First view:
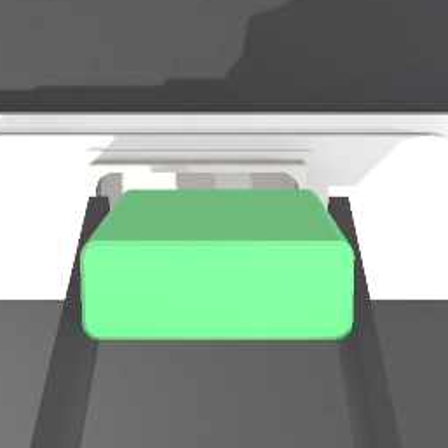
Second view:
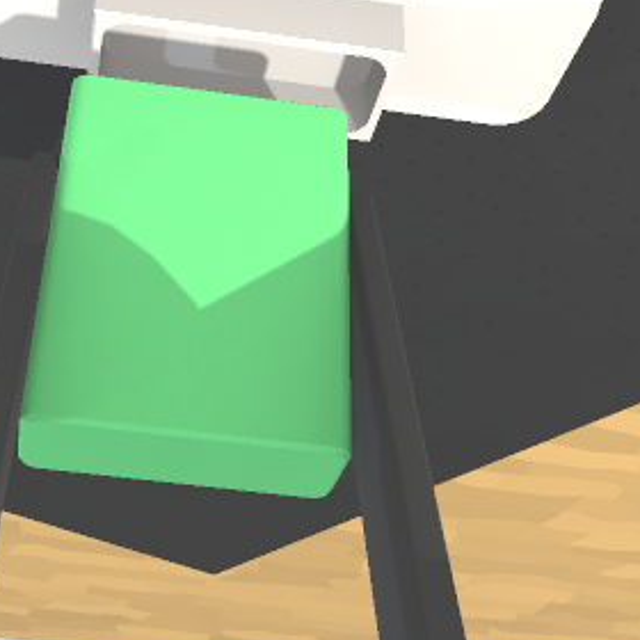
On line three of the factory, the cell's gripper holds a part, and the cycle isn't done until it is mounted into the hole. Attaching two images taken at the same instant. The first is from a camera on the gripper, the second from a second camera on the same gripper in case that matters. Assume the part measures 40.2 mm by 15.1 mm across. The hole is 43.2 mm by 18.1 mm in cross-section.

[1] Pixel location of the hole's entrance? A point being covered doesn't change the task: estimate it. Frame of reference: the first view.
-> (197, 214)
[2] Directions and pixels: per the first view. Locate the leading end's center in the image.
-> (219, 225)
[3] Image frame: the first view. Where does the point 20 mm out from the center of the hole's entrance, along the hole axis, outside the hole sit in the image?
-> (194, 231)
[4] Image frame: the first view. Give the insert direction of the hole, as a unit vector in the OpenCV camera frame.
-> [0.00, -0.19, 0.98]
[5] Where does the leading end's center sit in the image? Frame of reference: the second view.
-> (206, 121)
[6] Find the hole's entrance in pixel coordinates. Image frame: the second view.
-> (239, 80)
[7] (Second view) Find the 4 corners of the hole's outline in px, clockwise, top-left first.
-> (103, 20), (392, 60), (362, 135), (95, 99)
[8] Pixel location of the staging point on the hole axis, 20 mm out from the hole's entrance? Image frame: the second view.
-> (233, 185)
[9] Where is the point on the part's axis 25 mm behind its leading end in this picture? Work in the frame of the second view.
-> (195, 262)
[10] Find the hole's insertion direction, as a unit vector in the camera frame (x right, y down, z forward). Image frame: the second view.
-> [0.06, -0.82, 0.57]
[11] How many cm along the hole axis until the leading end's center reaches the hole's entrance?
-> 0.95 cm
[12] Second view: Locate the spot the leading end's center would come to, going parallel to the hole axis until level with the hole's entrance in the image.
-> (209, 73)
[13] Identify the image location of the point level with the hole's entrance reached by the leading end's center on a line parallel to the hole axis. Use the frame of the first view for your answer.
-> (219, 217)
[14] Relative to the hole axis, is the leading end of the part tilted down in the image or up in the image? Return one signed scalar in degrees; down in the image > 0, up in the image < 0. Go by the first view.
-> 0.0
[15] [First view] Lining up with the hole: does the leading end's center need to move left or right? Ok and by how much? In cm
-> 0.47 cm left
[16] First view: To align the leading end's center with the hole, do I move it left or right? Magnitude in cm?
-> 0.47 cm left
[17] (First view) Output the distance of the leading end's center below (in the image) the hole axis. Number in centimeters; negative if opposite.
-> 0.07
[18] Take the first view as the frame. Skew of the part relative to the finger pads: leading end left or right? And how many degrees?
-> 0.0°
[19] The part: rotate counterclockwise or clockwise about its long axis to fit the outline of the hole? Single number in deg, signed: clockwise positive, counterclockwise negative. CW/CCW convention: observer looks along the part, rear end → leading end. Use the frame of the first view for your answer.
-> 0.0
